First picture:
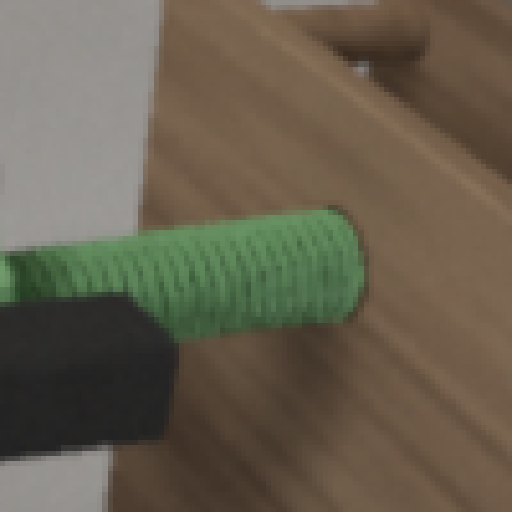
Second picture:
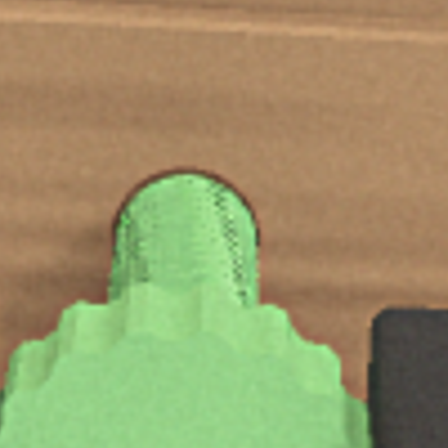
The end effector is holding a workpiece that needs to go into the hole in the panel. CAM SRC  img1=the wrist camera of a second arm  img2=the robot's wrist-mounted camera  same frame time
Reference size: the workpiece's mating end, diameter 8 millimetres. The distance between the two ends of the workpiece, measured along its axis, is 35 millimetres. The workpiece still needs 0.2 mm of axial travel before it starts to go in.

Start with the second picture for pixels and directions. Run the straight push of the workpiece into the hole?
Yes. It's lined up and straight, so slide it straight in.
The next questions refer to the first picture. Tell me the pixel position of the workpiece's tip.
x=335, y=263
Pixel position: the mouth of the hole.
x=336, y=263
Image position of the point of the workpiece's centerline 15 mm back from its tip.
x=148, y=289
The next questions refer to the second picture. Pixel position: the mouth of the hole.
x=185, y=238
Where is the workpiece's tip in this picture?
x=185, y=239
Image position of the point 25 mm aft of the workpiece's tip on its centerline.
x=176, y=436
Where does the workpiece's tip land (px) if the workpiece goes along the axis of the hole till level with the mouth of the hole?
x=185, y=238
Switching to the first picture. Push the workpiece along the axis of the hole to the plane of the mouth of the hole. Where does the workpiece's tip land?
x=337, y=263
